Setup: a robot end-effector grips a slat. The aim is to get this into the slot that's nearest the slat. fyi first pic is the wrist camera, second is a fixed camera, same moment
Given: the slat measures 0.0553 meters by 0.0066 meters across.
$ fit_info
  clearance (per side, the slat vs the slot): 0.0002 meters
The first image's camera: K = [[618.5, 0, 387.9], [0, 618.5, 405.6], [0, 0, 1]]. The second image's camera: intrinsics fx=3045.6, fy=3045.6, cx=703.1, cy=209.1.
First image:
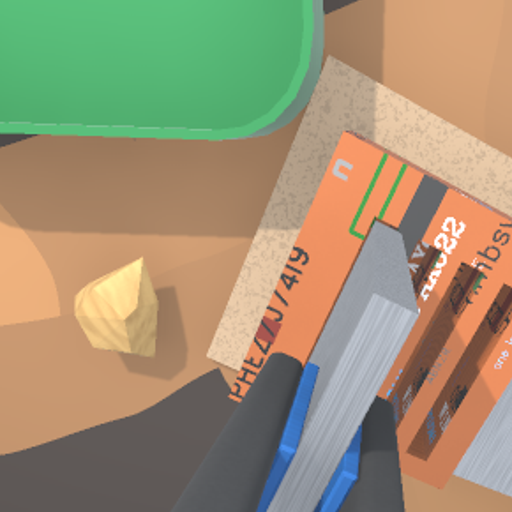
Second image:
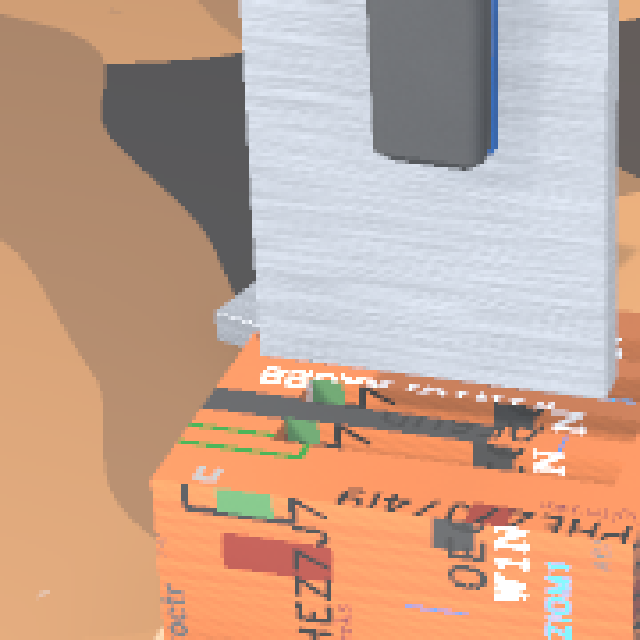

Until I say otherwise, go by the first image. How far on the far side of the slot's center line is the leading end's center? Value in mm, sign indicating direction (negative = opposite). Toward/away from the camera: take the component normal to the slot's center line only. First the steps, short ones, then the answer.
The first image: leading end at [337, 332], slot at [340, 319]
The second image: leading end at [437, 367], slot at [447, 451]
Let g be the gap along the axis, d the offset away from the first image's camera, and s the offset to the right in the first image
s ≈ 0.1 mm
In the first image it looks 3.1 mm out along the axis: 0.28 g + 0.96 d = 3.1
In the second image it looks 12.9 mm out along the axis: 0.85 g - 0.04 d + 0.53 s = 12.9
Solving: g = 15.1 mm, d = -1.2 mm
=> -1.2
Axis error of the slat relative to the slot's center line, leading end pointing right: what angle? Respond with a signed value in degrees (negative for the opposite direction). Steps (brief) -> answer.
Leading end at [337, 332]
50 mm back along its center line: [319, 421]
If it were straight, that would be at [318, 420]
The difference has a component of 1.6 px right
At about 5.96 px/mm, that's 1.6 / 5.96 = 0.3 mm
Its back end leans asin(0.3 / 50) = 0° that way
=> 0
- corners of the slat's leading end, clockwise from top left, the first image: [375, 220], [401, 233], [304, 428], [280, 418]
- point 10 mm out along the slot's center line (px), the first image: [337, 330]
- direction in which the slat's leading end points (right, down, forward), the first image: [-0.01, -0.41, 0.91]
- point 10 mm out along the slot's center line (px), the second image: [446, 396]
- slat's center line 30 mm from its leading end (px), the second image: [432, 194]
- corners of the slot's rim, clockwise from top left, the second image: [286, 417], [625, 462], [614, 485], [271, 439]
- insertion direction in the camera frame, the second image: [-0.01, 0.89, 0.46]
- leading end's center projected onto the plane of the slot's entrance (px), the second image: [439, 450]
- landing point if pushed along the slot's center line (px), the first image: [341, 315]
